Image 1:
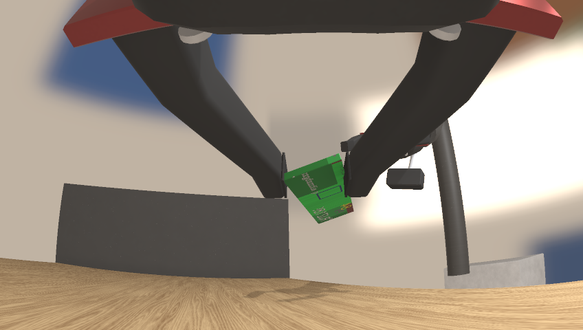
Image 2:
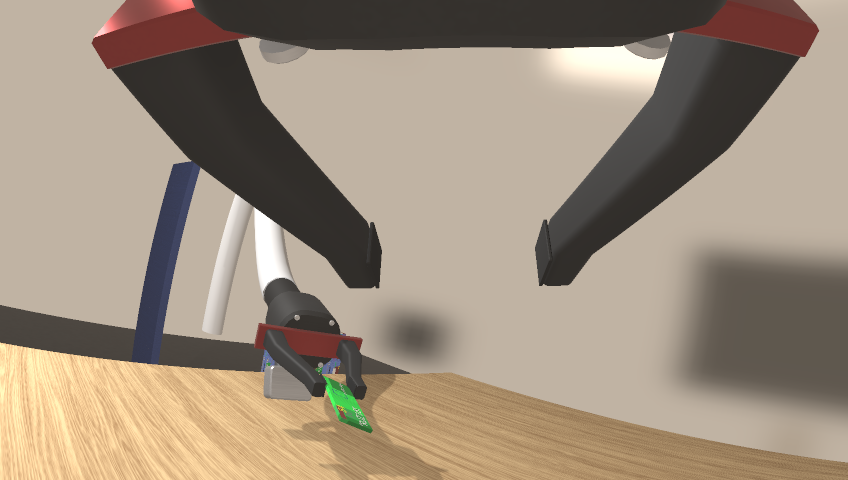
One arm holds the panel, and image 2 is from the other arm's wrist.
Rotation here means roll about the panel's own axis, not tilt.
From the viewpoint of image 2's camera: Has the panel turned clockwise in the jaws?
yes
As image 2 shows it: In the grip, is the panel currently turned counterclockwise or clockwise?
clockwise
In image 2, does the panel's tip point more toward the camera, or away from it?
toward
